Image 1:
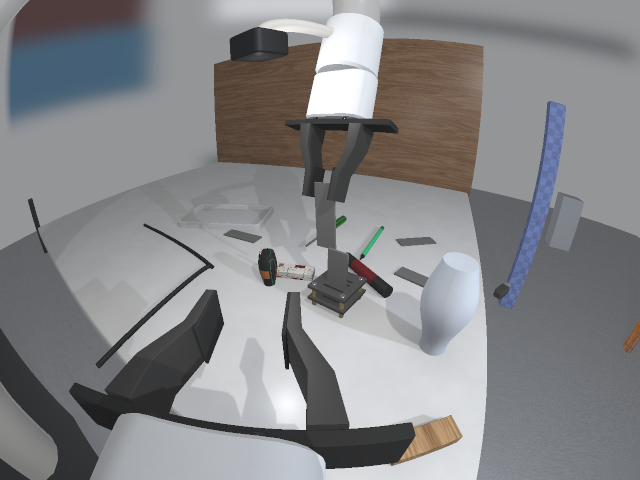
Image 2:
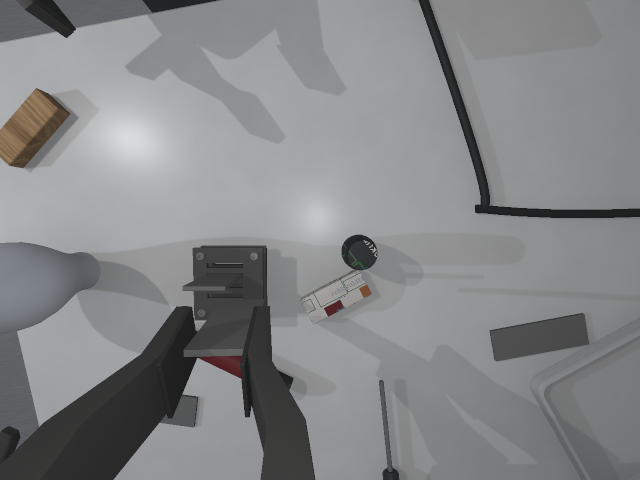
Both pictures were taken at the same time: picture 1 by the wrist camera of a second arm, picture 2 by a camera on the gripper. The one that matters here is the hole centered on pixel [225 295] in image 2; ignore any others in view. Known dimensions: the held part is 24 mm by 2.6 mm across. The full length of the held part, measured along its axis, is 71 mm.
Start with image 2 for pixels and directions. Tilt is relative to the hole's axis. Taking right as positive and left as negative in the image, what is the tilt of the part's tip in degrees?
-4°
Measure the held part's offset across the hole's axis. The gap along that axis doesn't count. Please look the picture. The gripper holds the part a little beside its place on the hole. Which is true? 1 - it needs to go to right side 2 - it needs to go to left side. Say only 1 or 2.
2
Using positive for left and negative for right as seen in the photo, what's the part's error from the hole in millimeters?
-20.9 mm
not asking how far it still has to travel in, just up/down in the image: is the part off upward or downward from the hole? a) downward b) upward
b
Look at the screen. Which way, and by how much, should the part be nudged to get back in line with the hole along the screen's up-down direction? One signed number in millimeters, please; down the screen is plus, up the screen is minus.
+5.2 mm
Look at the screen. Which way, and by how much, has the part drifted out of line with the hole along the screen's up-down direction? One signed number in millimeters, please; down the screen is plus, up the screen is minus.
-5.2 mm
